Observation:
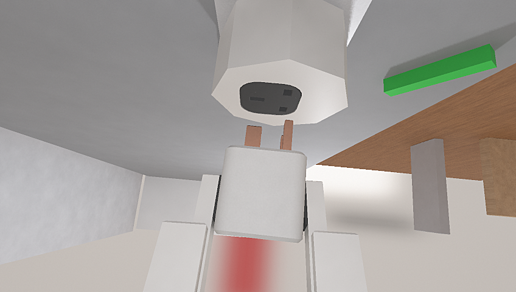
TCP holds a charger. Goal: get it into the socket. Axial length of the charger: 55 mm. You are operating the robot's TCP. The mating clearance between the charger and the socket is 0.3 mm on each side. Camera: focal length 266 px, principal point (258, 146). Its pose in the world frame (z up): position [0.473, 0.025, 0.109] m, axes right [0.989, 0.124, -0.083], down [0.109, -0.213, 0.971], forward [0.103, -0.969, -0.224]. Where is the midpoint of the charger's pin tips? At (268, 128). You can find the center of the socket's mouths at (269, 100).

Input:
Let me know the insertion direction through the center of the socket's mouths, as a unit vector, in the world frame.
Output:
[0.01, -0.07, -1.00]
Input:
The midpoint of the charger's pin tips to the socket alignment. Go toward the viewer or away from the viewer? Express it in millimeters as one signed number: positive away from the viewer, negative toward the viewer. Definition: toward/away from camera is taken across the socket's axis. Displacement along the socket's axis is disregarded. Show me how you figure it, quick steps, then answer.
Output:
Tip at (268, 128), socket at (269, 100)
Gap along the axis ≈ 23.1 mm
Pushed straight in, it lands at (271, 89)
Its miss has a component of 11.1 px toward the viewer
Scale that way ≈ 0.83 px/mm
Offset = 11.1 / 0.83 = 13.4 mm
Answer: 13.4
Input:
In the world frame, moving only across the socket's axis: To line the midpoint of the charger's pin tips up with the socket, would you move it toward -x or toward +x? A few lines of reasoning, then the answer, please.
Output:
Move to the right ≈ -0.7 mm, along [0.99, 0.14, 0.00]
Move away from the viewer ≈ 13.5 mm, along [0.14, -0.99, 0.07]
x: -0.7 × 0.99 + 13.5 × 0.14 = 1.2 mm
Answer: +x
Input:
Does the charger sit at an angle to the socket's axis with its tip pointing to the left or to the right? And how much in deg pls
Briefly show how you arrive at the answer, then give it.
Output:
Tip at (268, 128)
50 mm back along its center line: (258, 226)
If it were straight, that would be at (261, 226)
The difference has a component of 2.5 px to the left
At about 2.11 px/mm, that's 2.5 / 2.11 = 1.2 mm
Its tail end leans asin(1.2 / 50) = 1° that way, so its tip points to the right
Answer: Right, 1°
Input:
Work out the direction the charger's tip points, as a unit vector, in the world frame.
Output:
[0.03, -0.07, -1.00]
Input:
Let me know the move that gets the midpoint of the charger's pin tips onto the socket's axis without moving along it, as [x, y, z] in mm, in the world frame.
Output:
[1.2, -13.4, 1.0]
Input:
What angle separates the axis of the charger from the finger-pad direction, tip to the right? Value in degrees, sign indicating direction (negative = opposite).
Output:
2
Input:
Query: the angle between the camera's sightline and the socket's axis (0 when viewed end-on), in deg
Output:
63°
